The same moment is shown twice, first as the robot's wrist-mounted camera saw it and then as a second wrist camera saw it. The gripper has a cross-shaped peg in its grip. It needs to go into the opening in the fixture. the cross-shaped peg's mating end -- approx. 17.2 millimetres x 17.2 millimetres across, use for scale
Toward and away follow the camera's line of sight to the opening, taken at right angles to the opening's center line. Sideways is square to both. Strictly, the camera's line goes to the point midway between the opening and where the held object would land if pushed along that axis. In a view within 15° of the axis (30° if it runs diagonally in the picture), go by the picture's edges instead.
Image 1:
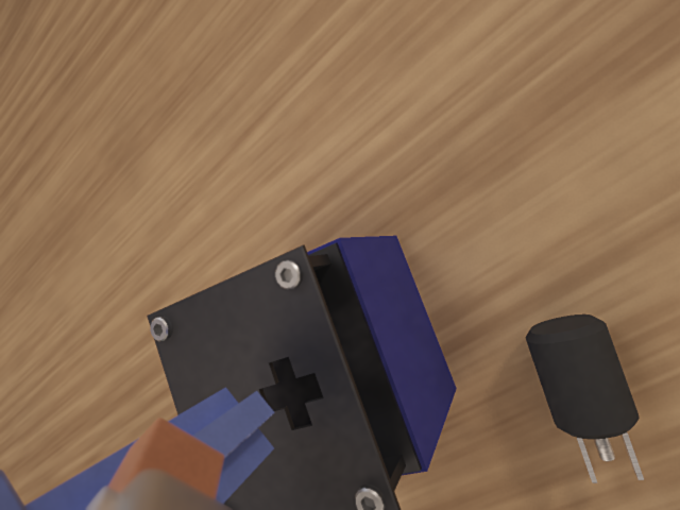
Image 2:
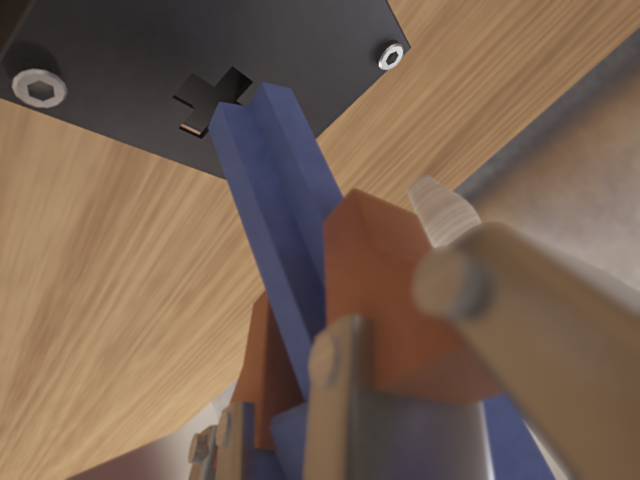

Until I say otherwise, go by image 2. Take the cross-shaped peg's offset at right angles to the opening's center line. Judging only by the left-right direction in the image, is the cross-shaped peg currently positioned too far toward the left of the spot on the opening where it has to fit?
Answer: No
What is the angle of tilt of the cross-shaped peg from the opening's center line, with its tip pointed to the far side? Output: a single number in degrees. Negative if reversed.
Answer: -3
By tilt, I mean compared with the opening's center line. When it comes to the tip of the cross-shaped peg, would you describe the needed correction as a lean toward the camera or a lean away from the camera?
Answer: Away
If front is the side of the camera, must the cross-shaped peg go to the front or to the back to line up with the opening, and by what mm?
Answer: To the back, 4 mm.
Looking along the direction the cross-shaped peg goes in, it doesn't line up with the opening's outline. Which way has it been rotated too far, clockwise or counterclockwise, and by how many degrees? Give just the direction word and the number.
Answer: counterclockwise 23
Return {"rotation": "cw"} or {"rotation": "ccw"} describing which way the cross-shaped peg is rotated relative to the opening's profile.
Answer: {"rotation": "ccw"}
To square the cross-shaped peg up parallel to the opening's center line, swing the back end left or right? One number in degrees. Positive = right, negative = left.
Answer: 7
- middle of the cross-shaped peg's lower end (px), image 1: (240, 425)
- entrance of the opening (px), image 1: (290, 393)
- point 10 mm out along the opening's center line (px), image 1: (267, 410)
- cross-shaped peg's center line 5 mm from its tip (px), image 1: (228, 435)
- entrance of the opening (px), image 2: (215, 105)
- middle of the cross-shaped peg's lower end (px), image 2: (256, 120)
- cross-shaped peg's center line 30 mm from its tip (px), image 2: (315, 261)
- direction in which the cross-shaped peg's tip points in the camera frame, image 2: [-0.37, -0.86, 0.35]
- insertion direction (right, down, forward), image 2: [-0.48, -0.79, 0.40]
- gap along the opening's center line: 1.2 cm
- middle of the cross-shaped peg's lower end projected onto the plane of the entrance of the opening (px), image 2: (231, 80)
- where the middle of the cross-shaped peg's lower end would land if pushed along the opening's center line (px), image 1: (271, 403)
